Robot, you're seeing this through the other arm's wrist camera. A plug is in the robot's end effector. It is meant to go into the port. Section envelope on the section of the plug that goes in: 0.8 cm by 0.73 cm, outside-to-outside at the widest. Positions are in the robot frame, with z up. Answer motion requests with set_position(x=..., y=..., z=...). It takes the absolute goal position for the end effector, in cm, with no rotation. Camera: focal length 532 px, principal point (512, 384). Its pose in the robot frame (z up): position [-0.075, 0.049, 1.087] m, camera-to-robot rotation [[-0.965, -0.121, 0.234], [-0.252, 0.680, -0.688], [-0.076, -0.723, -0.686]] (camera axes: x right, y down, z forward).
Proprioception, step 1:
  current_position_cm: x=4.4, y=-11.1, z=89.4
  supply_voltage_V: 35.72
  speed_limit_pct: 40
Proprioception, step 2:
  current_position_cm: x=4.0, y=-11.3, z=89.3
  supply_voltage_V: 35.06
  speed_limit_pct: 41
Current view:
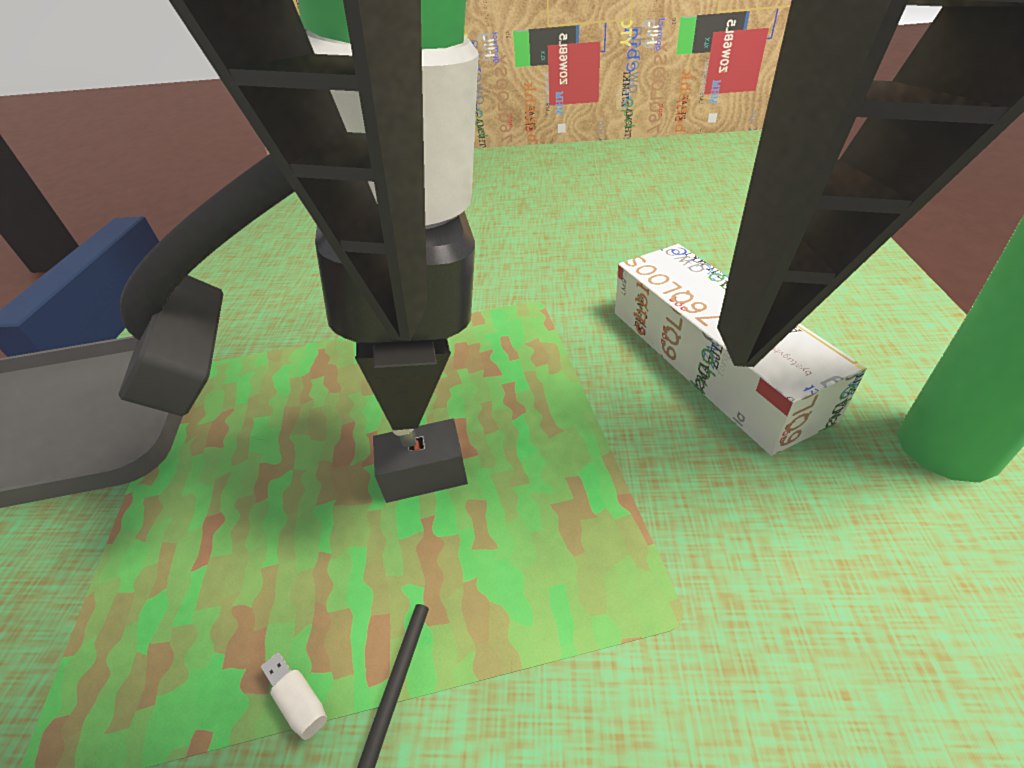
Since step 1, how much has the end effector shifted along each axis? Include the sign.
x=-0.4, y=-0.2, z=-0.1
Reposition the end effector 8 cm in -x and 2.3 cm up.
set_position(x=-4.0, y=-11.3, z=91.6)
